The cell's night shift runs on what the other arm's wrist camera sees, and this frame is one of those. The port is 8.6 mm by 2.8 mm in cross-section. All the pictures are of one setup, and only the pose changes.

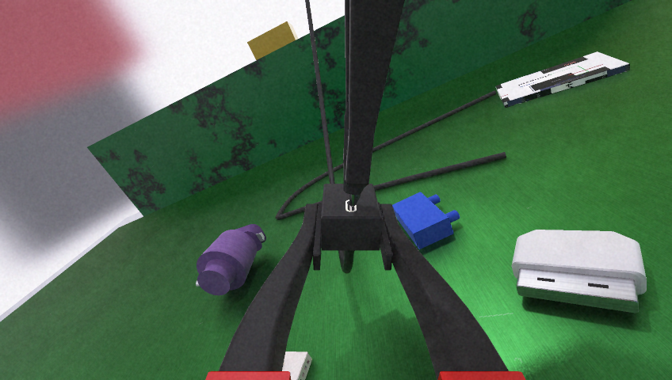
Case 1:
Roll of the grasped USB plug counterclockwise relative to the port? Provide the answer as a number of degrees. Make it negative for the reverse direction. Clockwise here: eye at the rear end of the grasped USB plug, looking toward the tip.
-22

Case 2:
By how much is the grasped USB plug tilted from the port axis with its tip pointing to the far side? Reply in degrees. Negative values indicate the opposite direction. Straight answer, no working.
10

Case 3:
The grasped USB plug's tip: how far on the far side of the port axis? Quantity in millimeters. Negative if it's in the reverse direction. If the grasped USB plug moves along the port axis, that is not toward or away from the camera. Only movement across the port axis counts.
-0.3

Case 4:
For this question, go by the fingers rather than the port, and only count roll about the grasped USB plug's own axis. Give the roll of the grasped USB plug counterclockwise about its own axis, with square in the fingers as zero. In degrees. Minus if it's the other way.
-23

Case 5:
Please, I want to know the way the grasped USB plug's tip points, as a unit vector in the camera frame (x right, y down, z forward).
[0.00, 0.81, 0.58]

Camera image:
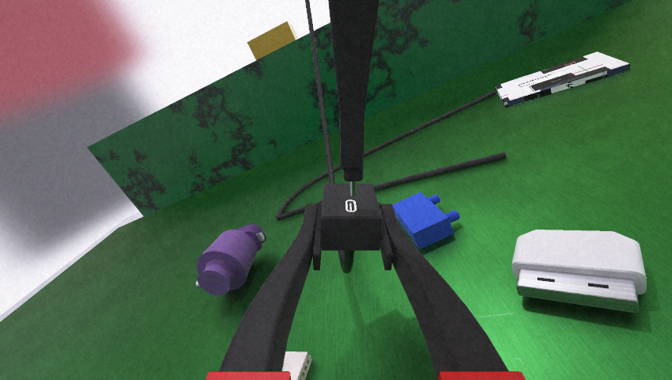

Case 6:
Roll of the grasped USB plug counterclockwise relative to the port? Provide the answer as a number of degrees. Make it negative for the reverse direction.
0

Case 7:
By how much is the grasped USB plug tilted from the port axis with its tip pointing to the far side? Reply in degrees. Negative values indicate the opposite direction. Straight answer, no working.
0

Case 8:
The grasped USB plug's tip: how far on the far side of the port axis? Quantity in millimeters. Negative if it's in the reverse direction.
-1.7

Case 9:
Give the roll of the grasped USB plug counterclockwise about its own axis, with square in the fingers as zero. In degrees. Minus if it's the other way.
0

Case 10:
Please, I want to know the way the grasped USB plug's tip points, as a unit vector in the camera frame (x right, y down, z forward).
[0.02, 0.90, 0.44]
